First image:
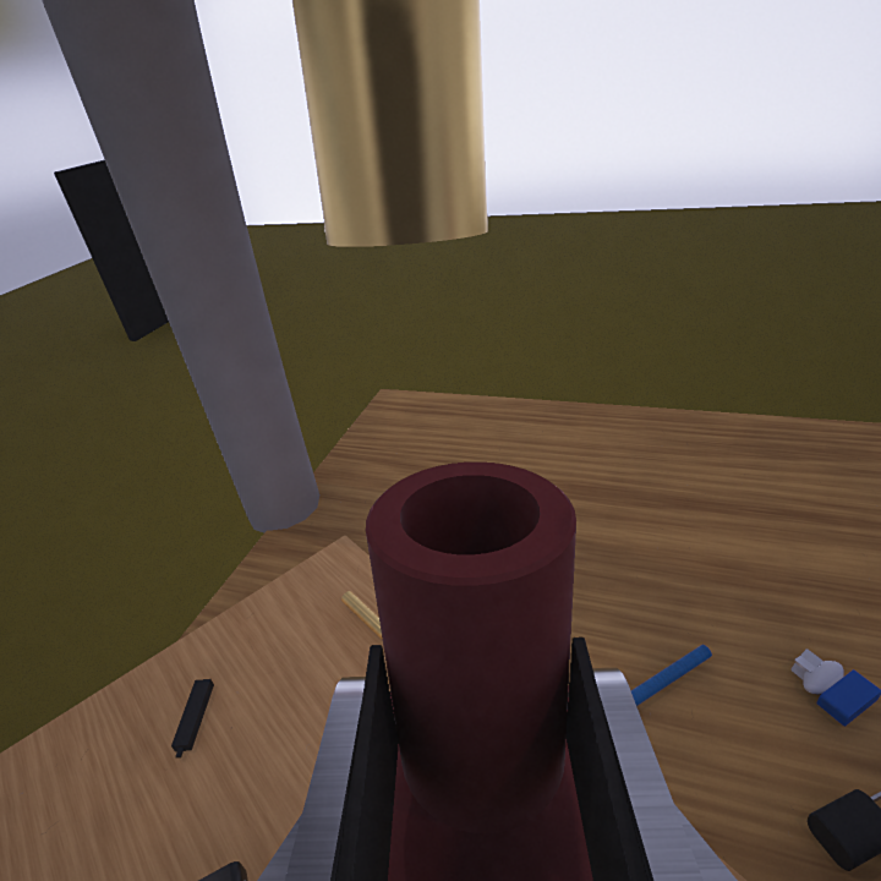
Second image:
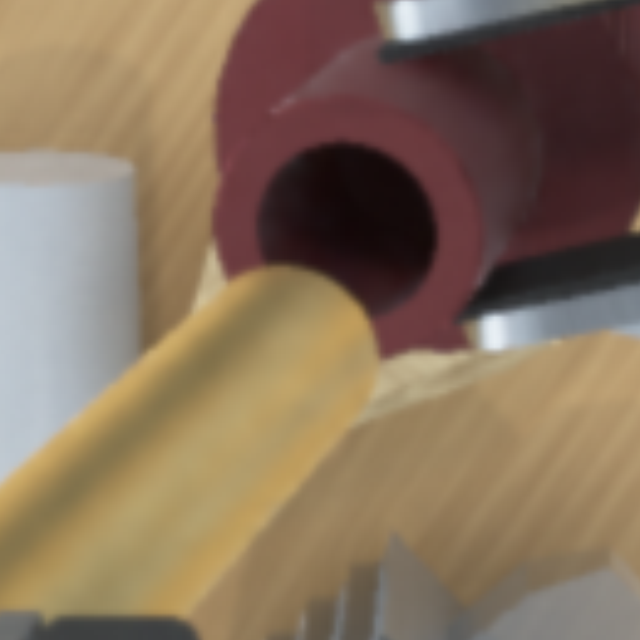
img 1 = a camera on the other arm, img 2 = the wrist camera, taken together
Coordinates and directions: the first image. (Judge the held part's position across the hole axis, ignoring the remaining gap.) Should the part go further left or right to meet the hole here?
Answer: right

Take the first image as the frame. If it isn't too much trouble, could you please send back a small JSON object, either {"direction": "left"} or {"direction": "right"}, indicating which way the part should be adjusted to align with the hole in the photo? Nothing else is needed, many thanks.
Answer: {"direction": "right"}

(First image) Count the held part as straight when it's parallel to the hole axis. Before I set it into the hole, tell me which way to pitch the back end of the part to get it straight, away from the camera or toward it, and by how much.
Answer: Toward the camera by 2.8°

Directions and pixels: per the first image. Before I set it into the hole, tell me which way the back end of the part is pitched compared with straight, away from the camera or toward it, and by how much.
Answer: Away from the camera by 2.8°

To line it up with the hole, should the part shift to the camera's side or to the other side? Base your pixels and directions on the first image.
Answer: the camera's side

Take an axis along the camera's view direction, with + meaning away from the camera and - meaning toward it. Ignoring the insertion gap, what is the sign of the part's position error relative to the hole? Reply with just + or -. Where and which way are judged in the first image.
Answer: +

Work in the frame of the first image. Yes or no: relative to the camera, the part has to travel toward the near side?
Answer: Yes
